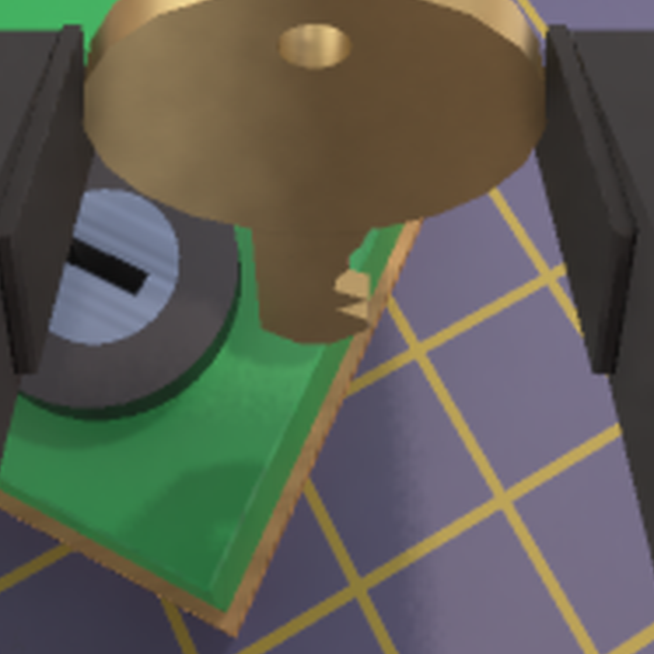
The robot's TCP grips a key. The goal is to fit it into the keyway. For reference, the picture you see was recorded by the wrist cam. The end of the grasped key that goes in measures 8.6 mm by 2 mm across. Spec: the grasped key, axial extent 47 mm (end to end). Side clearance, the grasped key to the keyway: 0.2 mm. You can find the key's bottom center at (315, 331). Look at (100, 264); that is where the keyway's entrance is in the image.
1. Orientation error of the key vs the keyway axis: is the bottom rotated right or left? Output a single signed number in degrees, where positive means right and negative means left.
-2

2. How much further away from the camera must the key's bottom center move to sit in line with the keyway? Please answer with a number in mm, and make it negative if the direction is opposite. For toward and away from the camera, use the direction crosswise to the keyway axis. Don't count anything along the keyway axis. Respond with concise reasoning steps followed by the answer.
Bottom at (315, 331), keyway at (100, 264)
Gap along the axis ≈ 12.1 mm
Pushed straight in, it lands at (314, 367)
Its miss has a component of 160.4 px closer to the camera
Scale that way ≈ 10.89 px/mm
Offset = 160.4 / 10.89 = 14.7 mm
Answer: 14.7

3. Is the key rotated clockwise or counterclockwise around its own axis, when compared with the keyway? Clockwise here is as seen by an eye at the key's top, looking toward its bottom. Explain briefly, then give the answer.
Across its bottom, its midline runs from (299, 331) to (331, 331)
Matched to the keyway, that would run from (301, 325) to (330, 338)
So it's rolled about 26° counterclockwise
Answer: counterclockwise

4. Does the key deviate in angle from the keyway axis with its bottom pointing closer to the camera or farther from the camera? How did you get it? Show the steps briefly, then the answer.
If it were straight, the key would be seen about 15° from end-on
It's seen about 22° from end-on
Its top leans 22 - 15 = 7° farther from the camera, so its bottom points closer to the camera
Answer: closer
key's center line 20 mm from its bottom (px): (315, 214)
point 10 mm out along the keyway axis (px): (83, 228)
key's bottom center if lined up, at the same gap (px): (79, 220)
